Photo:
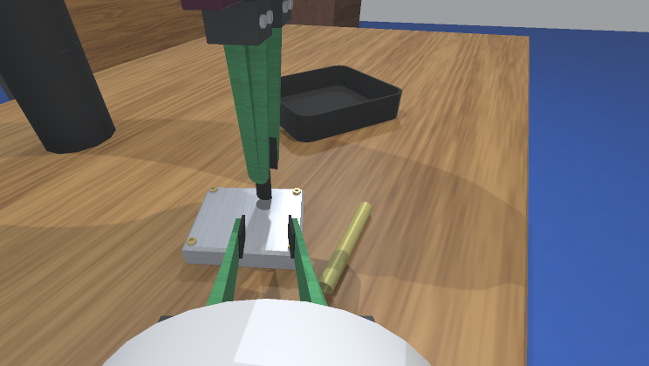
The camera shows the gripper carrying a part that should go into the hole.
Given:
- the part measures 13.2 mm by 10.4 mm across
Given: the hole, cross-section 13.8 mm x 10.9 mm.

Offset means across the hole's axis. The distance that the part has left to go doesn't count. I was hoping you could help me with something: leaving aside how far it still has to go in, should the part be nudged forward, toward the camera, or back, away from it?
forward

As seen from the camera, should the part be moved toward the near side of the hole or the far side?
near

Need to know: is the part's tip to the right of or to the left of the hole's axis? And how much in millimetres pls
Right, 1 mm

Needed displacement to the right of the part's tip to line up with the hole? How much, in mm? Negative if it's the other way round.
-1
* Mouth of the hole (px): (265, 203)
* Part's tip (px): (265, 194)
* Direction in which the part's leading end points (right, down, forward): [0.06, 0.76, 0.64]
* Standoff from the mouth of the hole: 7 mm
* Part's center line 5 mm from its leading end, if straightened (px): (265, 188)
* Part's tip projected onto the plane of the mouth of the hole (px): (266, 201)
